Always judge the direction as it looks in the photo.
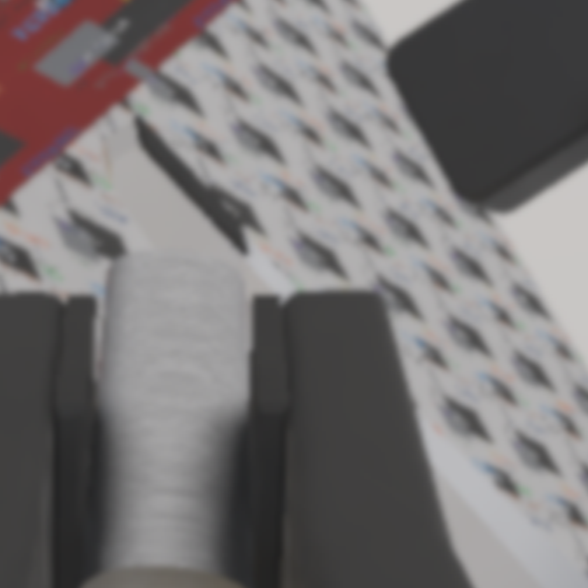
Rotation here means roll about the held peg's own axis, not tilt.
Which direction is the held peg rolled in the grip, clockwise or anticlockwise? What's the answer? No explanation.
Clockwise
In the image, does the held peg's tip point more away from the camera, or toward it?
Away
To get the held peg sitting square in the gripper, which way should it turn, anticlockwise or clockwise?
Anticlockwise
